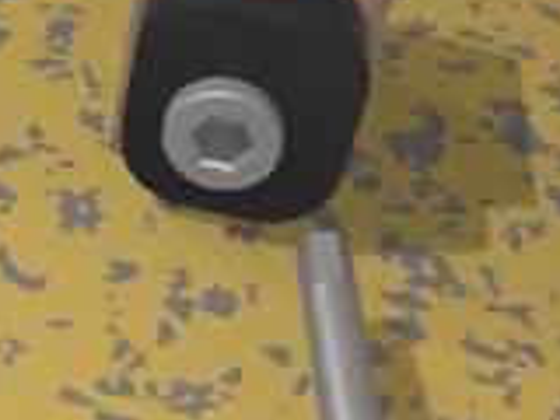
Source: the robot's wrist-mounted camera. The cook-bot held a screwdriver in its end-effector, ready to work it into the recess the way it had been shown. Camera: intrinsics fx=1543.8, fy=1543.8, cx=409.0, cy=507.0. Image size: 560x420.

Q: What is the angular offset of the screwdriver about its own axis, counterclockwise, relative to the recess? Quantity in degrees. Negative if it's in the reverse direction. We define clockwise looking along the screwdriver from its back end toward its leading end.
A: 16
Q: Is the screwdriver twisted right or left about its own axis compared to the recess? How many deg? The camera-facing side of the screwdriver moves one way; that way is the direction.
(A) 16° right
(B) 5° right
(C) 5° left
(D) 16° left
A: D
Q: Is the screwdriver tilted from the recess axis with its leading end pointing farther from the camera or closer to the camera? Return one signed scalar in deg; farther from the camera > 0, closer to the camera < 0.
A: -2
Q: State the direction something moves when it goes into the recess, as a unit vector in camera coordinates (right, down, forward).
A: [-0.02, -0.76, 0.65]
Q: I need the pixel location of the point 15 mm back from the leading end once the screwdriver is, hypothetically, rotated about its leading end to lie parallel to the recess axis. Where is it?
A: (320, 324)
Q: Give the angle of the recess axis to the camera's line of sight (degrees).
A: 36
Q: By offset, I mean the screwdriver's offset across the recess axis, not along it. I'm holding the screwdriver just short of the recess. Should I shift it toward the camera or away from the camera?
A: I should shift it toward the camera.
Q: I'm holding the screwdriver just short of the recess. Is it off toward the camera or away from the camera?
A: It's off away from the camera.
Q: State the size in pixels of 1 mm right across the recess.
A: 7.5
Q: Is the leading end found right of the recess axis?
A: yes
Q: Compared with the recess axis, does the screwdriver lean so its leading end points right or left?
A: left
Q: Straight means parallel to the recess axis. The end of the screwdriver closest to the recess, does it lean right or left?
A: It leans left.
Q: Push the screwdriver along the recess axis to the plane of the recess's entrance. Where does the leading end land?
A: (323, 189)
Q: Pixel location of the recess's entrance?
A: (222, 144)
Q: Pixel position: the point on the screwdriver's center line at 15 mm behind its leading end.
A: (335, 327)
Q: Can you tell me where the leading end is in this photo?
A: (321, 247)
